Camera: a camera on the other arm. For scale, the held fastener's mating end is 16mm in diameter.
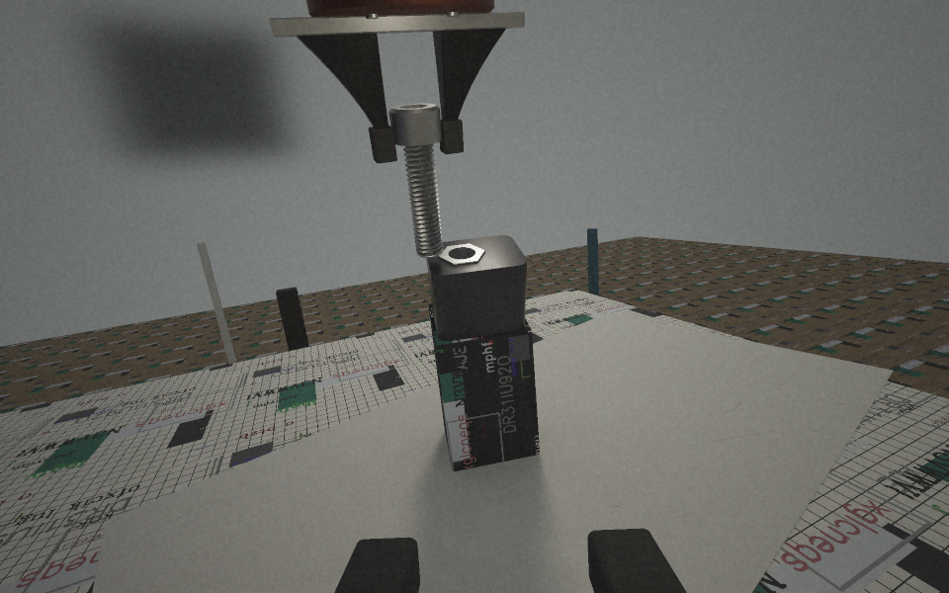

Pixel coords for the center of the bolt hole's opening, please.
(461, 253)
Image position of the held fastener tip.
(429, 252)
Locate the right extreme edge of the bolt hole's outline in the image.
(475, 252)
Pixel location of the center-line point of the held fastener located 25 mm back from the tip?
(425, 211)
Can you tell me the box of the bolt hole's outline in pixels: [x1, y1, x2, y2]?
[448, 247, 475, 259]
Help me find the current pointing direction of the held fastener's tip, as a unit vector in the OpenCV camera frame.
[0.04, 0.85, 0.53]
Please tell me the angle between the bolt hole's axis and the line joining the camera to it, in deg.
64.0
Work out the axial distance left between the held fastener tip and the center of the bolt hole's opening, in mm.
4
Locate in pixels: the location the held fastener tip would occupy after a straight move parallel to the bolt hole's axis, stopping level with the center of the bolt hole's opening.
(430, 258)
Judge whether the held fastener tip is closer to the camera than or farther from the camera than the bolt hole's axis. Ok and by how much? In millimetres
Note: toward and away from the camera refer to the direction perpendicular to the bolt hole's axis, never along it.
3 mm closer
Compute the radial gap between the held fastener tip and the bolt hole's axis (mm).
19
